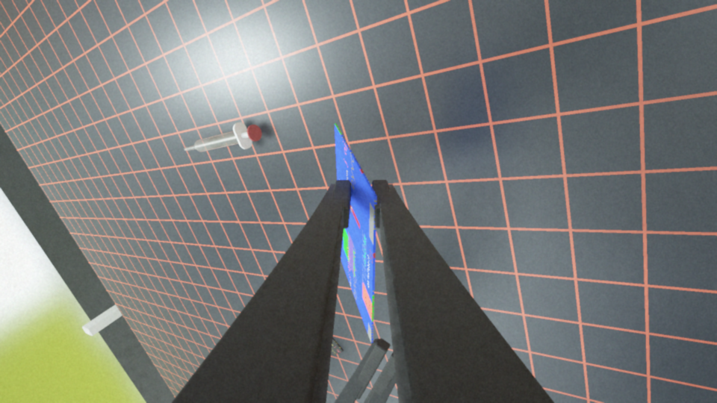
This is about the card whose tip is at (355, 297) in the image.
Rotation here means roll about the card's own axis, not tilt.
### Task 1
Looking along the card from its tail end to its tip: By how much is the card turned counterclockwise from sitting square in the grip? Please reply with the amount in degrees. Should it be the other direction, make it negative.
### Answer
17

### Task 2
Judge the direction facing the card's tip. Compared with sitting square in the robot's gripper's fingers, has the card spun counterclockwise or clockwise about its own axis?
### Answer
clockwise
